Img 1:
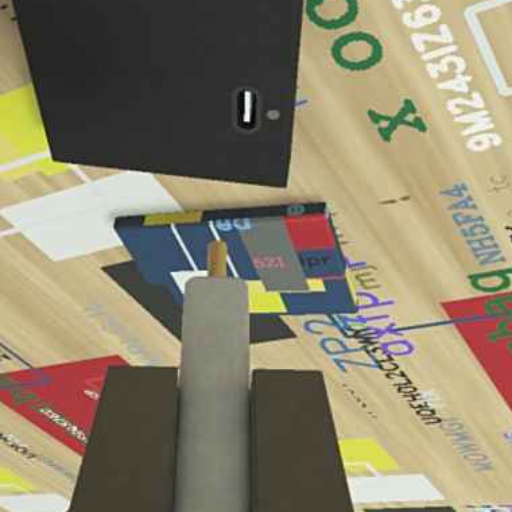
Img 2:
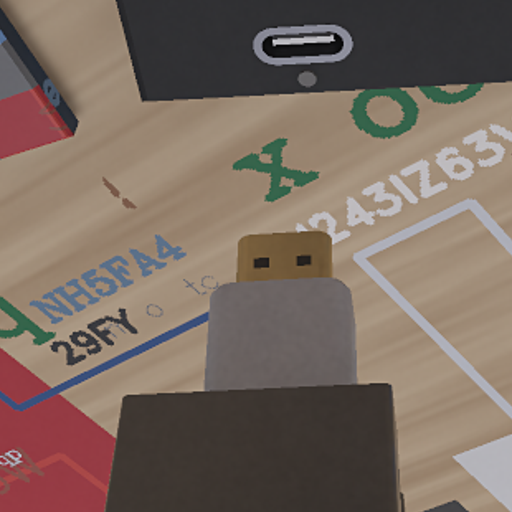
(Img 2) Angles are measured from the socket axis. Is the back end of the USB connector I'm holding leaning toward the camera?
No.

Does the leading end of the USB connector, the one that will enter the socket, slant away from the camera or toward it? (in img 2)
toward

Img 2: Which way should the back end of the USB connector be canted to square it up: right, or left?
It should be canted left.
